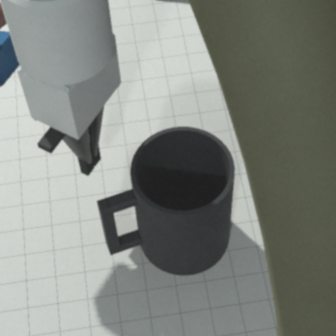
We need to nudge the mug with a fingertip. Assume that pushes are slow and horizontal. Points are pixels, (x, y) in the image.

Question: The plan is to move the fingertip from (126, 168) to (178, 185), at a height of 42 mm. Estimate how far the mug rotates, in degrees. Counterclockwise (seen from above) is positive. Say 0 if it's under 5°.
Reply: -15
